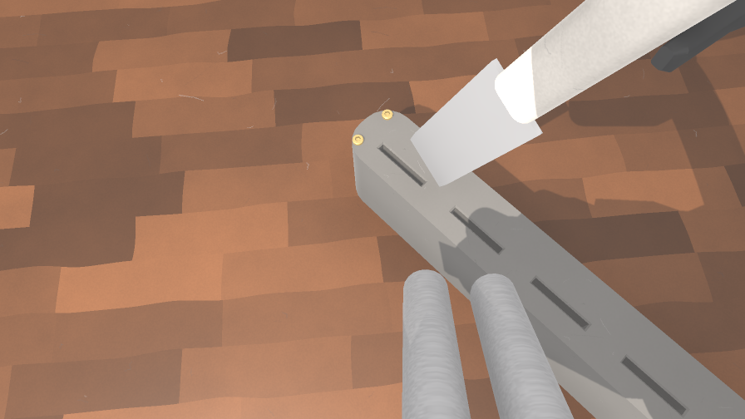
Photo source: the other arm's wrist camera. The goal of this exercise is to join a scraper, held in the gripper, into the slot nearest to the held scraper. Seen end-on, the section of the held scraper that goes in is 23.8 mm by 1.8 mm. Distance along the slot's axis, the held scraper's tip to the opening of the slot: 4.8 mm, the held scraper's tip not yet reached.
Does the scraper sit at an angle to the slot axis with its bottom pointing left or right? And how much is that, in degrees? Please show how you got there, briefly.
Bottom at x=425, y=162
50 mm back along its center line: x=480, y=123
If it were straight, that would be at x=440, y=89
The difference has a component of 44.9 px right
At about 3.21 px/mm, that's 44.9 / 3.21 = 14.0 mm
Its tail end leans asin(14.0 / 50) = 16° that way, so its bottom points left
Final answer: Left, 16°
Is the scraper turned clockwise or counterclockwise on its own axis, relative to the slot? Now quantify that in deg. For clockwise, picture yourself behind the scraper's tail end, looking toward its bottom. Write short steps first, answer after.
Across its bottom, its midline runs from x=411, y=138 to x=440, y=186
Matched to the slot, that would run from x=407, y=141 to x=443, y=183
So it's rolled about 11° clockwise
Final answer: Clockwise, 11°
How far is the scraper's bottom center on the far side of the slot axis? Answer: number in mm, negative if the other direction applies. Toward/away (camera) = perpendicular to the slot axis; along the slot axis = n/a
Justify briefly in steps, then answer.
Bottom at x=425, y=162, slot at x=401, y=164
Gap along the axis ≈ 4.8 mm
Pushed straight in, it lands at x=424, y=167
Its miss has a component of 0.7 px closer to the camera
Scale that way ≈ 2.14 px/mm
Offset = 0.7 / 2.14 = 0.3 mm
Final answer: -0.3
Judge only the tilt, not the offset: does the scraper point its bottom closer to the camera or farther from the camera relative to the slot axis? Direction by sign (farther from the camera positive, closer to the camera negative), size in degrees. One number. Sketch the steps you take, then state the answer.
Bottom at x=425, y=162
50 mm back along its center line: x=480, y=123
If it were straight, that would be at x=440, y=89
The difference has a component of 22.8 px closer to the camera
At about 2.69 px/mm, that's 22.8 / 2.69 = 8.5 mm
Its tail end leans asin(8.5 / 50) = 10° that way, so its bottom points farther from the camera
Final answer: +10
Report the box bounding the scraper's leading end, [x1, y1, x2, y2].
[410, 138, 441, 186]
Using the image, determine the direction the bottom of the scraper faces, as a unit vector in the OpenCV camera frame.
[-0.24, 0.16, 0.96]
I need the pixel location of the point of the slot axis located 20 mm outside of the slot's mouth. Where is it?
x=404, y=139
